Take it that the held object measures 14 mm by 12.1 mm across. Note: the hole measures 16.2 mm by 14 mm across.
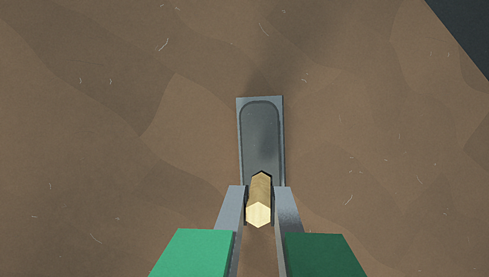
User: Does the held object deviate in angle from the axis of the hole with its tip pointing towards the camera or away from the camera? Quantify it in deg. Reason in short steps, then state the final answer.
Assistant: Tip at (261, 182)
30 mm back along its center line: (259, 201)
If it were straight, that would be at (260, 199)
The difference has a component of 1.6 px away from the camera
At about 1.72 px/mm, that's 1.6 / 1.72 = 0.9 mm
Its tail end leans asin(0.9 / 30) = 2° that way, so its tip points towards the camera
So: towards, 2 degrees
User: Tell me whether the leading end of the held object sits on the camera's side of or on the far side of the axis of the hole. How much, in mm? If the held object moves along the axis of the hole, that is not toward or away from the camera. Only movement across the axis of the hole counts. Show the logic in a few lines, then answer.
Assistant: Tip at (261, 182), hole at (262, 181)
Gap along the axis ≈ 15.2 mm
Pushed straight in, it lands at (261, 175)
Its miss has a component of 6.1 px towards the camera
Scale that way ≈ 1.35 px/mm
Offset = 6.1 / 1.35 = 4.5 mm
So: camera's side, 4.5 mm
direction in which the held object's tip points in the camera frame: [0.09, -0.20, 0.98]
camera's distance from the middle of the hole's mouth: 20.2 cm
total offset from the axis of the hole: 4.5 mm
